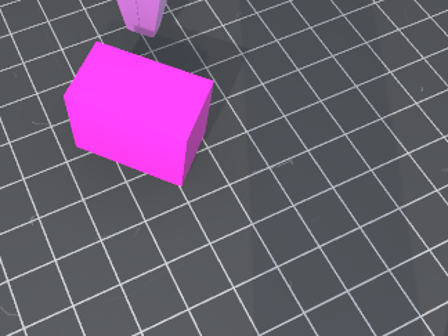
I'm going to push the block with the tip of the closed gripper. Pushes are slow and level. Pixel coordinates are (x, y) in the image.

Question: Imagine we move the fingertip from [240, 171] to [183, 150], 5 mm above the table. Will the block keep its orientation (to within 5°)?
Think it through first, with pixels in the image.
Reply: In the image, it goes mostly left.
The center of mass is at [140, 116]. Projected to the push's height, it's at [140, 134].
The push's line passes through the center of mass.
Pushing left, through the center of mass, slides it with almost no turn.
Answer: Yes
